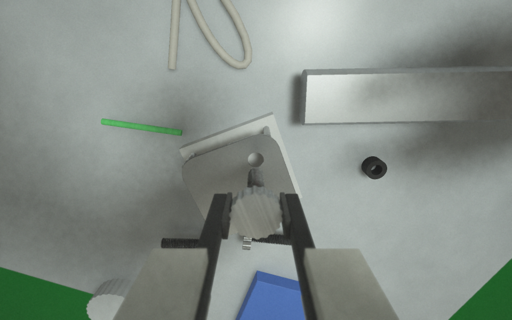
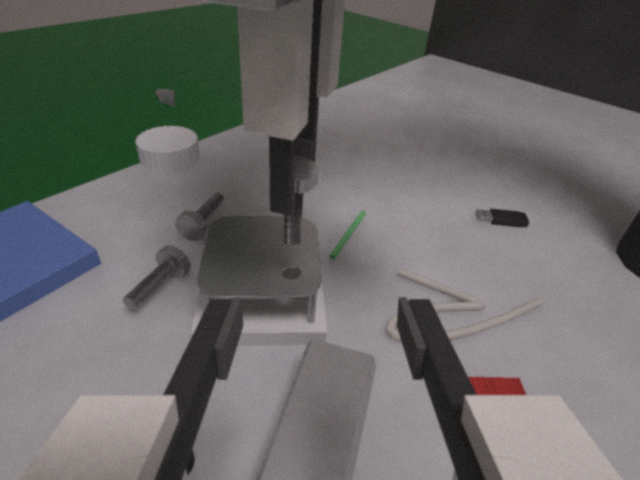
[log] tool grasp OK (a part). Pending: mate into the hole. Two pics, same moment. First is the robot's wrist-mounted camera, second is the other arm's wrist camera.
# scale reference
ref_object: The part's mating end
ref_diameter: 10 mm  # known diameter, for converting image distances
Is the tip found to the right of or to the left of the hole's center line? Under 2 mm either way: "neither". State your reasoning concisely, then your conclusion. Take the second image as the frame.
Tip at [292, 240], hole at [291, 272]
Gap along the axis ≈ 24.8 mm
Pushed straight in, it lands at [291, 272]
Its miss has a component of 0.0 px left
Scale that way ≈ 1.69 px/mm
Offset = 0.0 / 1.69 = 0.0 mm
Final answer: neither

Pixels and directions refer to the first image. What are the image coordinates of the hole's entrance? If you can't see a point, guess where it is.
[255, 160]

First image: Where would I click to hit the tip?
[255, 174]

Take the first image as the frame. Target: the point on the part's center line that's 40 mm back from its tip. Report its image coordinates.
[256, 209]

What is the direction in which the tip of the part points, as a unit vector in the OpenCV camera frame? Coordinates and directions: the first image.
[0.00, -0.36, 0.93]

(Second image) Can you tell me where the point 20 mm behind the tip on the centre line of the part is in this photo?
[293, 211]

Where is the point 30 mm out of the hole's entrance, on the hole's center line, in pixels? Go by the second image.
[292, 233]

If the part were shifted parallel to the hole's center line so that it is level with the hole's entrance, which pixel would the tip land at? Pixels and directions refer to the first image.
[255, 160]
